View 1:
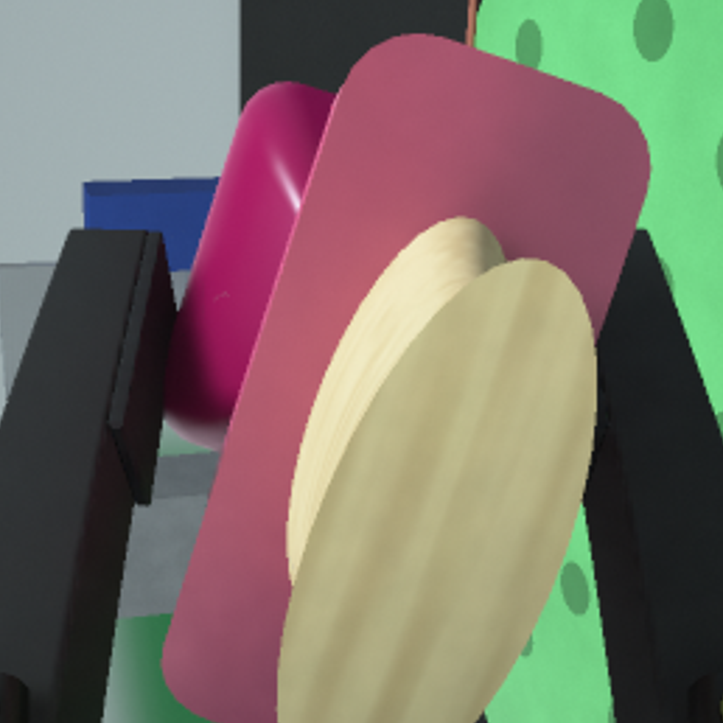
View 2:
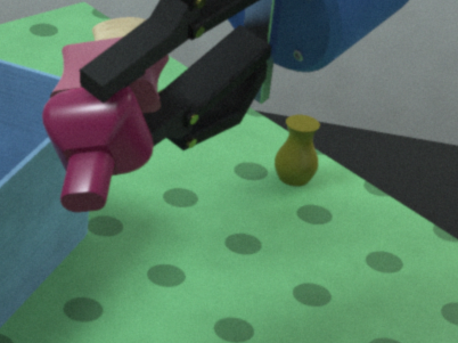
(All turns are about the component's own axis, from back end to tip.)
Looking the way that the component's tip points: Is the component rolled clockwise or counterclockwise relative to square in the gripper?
clockwise
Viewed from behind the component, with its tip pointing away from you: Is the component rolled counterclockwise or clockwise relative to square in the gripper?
clockwise
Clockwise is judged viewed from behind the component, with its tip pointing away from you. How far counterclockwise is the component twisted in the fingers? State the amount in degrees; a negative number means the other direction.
-18
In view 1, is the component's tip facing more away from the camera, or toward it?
away
